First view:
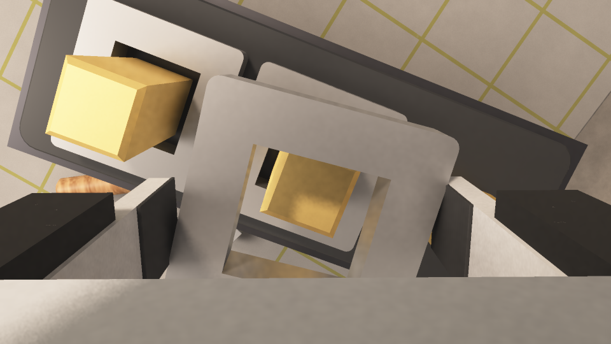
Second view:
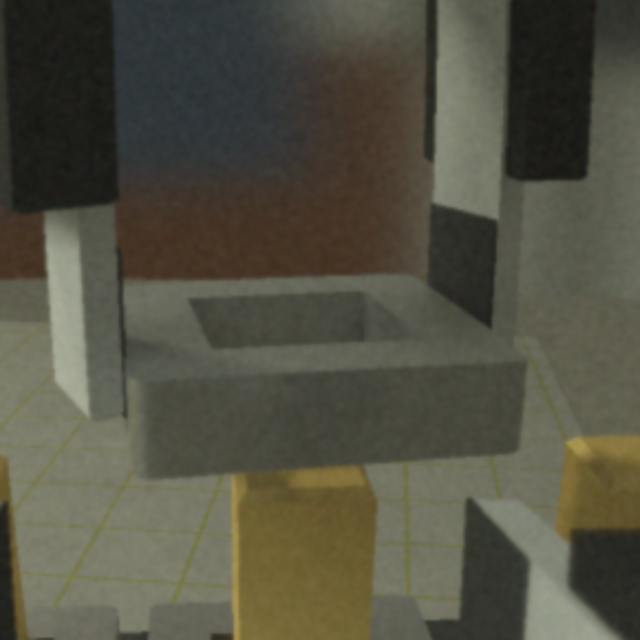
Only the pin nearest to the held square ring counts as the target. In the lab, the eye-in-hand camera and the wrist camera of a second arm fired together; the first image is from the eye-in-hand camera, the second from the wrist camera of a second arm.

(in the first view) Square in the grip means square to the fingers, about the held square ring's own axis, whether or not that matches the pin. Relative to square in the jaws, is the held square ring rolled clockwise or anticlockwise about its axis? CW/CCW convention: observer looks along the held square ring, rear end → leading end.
clockwise

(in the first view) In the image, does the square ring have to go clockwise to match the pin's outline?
Yes.

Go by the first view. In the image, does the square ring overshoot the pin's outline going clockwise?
No.

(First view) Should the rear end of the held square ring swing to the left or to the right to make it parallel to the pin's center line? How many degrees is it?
0 deg

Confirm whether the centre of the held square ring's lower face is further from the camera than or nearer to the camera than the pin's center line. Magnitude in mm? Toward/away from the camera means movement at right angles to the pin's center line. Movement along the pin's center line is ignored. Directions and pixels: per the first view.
2 mm further
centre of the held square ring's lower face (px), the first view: (304, 209)
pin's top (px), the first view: (310, 191)
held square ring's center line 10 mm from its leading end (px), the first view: (304, 220)
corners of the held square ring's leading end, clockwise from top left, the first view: (220, 71), (444, 131), (378, 330), (174, 281)
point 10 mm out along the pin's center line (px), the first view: (311, 200)
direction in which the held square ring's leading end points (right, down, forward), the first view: [0.00, -0.22, 0.98]
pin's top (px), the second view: (300, 464)
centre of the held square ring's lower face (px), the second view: (296, 400)
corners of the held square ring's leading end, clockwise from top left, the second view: (114, 360), (407, 344), (525, 453), (134, 482)
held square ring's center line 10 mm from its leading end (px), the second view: (296, 348)
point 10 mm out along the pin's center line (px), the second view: (301, 415)
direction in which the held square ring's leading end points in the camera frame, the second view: [0.01, 0.91, 0.41]
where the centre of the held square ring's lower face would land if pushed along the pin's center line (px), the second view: (295, 468)
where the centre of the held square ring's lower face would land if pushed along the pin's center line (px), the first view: (304, 196)

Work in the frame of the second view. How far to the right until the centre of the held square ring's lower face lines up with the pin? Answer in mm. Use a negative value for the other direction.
+1
